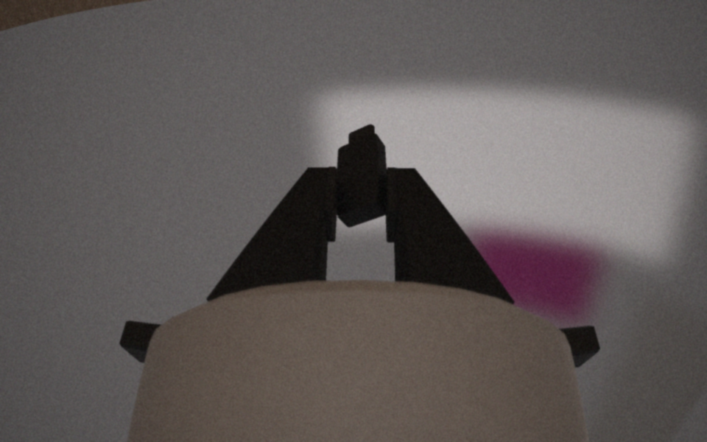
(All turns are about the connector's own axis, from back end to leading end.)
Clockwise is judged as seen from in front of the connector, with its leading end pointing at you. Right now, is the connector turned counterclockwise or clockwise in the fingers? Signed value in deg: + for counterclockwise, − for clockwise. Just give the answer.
-30
